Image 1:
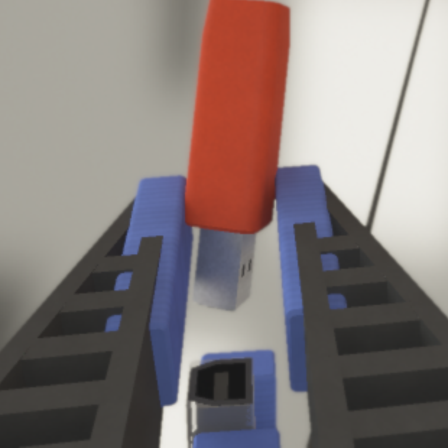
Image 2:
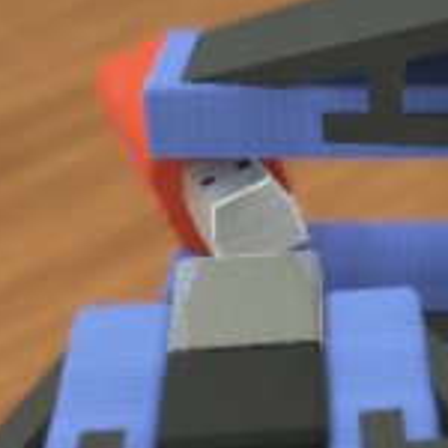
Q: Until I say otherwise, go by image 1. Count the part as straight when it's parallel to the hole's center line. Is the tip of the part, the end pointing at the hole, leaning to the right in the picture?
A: No
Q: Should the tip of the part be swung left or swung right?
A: It should be swung right.
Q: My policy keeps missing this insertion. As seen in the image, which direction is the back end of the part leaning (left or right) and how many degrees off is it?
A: Right, 8 degrees
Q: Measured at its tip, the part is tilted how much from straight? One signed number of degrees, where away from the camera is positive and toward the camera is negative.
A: -16°
